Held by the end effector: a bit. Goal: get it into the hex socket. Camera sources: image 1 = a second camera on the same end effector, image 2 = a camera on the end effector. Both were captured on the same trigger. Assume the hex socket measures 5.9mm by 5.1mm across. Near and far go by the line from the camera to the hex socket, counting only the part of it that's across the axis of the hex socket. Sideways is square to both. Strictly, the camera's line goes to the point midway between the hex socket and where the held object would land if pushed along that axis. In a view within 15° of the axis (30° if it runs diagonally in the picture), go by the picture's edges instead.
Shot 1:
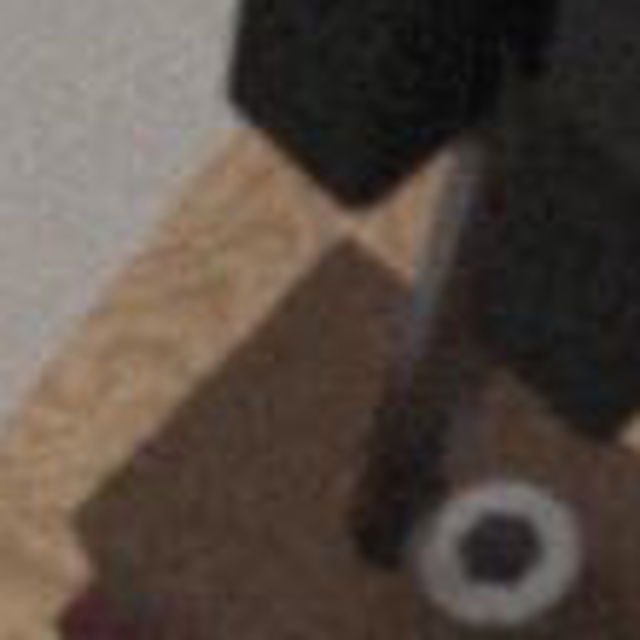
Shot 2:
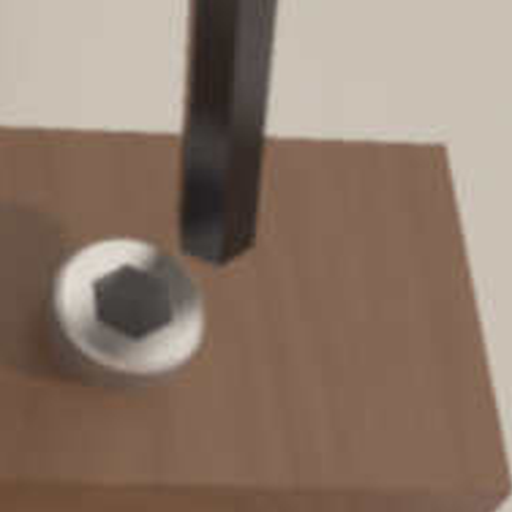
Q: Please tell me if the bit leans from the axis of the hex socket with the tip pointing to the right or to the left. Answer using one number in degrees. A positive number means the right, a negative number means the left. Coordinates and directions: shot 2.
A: 14
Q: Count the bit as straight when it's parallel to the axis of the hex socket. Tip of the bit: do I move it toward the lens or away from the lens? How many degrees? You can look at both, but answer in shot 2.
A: Toward the lens, 8°
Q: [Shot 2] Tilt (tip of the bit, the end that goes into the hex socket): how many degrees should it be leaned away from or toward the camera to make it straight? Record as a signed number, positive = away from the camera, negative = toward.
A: -8°
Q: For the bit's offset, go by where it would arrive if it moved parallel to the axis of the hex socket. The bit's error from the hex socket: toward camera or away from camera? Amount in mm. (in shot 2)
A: Away from camera, 7 mm.
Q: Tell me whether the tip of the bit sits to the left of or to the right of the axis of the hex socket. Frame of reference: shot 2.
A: Right
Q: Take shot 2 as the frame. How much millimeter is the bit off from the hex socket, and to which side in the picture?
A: 2 mm to the right
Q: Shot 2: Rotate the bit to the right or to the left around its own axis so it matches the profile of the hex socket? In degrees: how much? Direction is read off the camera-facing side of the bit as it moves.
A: Right, 3°
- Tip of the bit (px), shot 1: [386, 534]
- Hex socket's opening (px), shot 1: [500, 549]
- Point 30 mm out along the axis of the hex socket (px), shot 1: [463, 297]
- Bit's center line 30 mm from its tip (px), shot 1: [439, 378]
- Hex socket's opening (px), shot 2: [131, 301]
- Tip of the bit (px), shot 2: [215, 234]
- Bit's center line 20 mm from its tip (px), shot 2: [228, 52]
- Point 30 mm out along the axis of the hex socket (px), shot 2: [288, 22]
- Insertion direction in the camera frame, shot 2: [-0.16, 0.42, 0.89]
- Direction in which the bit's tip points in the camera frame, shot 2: [0.12, 0.42, 0.90]
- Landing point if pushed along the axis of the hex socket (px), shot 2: [207, 247]
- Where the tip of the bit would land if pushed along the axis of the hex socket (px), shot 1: [388, 546]
